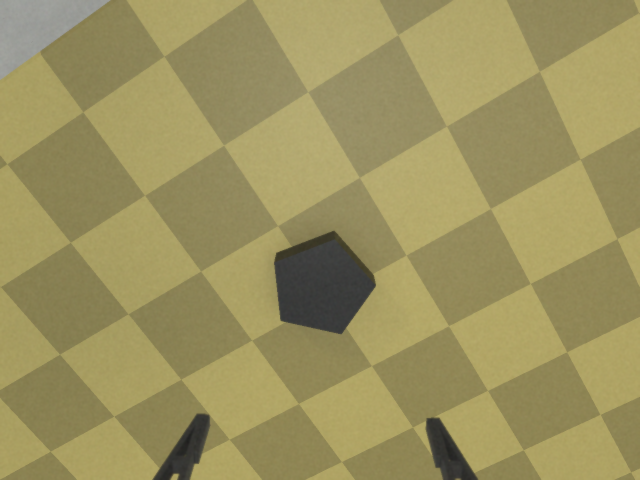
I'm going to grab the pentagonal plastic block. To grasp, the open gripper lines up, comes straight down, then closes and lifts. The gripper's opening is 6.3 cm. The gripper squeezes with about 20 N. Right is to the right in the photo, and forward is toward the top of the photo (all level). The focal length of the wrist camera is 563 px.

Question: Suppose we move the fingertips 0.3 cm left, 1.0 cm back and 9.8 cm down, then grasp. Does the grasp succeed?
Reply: No.

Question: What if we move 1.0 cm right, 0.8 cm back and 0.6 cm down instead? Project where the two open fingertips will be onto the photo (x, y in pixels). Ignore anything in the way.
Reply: [249, 430] and [454, 433]

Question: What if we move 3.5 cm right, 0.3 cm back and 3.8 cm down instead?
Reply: [328, 359] and [505, 362]

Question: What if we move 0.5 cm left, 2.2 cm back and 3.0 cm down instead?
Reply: [215, 418] and [392, 421]
